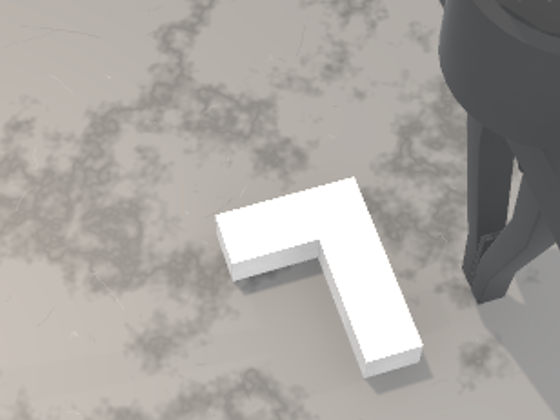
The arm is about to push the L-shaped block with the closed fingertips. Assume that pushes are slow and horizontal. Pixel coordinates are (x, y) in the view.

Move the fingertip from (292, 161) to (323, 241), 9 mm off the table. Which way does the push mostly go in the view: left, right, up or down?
down

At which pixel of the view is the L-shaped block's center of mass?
(329, 262)

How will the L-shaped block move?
It slides along with almost no turn.
